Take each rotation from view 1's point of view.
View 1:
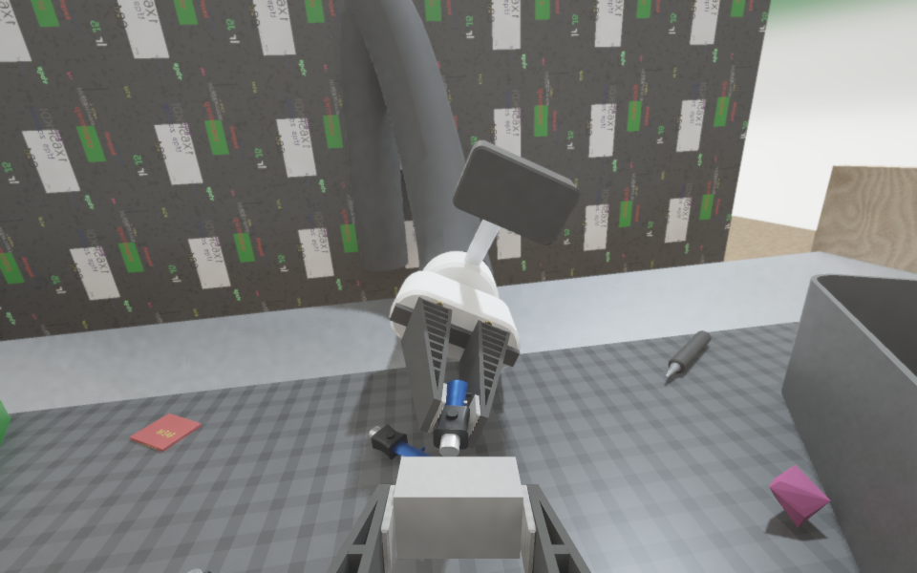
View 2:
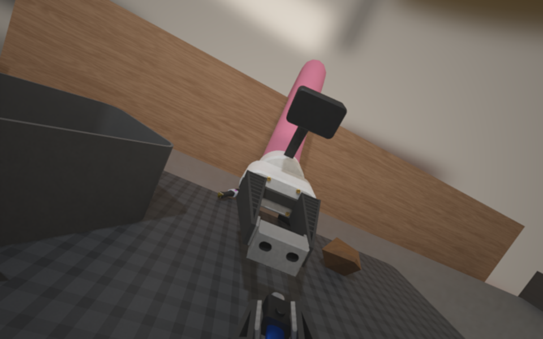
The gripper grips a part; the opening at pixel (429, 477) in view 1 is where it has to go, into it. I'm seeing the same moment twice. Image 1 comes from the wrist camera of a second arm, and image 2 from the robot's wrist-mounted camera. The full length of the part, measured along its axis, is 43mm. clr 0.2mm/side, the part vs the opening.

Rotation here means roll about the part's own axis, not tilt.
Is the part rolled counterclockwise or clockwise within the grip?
counterclockwise
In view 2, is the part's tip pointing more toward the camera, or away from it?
away
